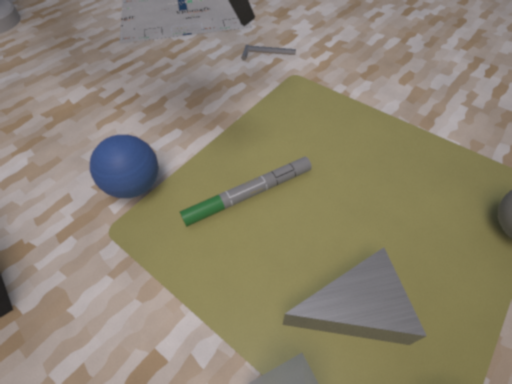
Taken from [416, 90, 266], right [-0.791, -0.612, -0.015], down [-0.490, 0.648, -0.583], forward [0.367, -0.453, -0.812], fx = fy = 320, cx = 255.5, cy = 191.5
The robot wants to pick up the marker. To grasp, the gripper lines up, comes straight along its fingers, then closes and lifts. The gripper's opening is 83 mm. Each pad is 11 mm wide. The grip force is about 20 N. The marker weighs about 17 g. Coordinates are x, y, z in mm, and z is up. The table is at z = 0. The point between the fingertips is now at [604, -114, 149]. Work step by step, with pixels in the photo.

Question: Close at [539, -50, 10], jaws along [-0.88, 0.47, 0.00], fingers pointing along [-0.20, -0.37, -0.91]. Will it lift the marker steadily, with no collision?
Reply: Open fingertips: [231, 161] and [265, 223]
Their height above the table: 10 mm
Way in: clear.
The fingers overlap it by 9 mm from their tips.
Width at the pads: 15 mm
Once gripped, the pads press on it about 10° from head-on.
Weight: about 17 g
Center of mass: [248, 189]
The pads can hold that.
Answer: Yes.
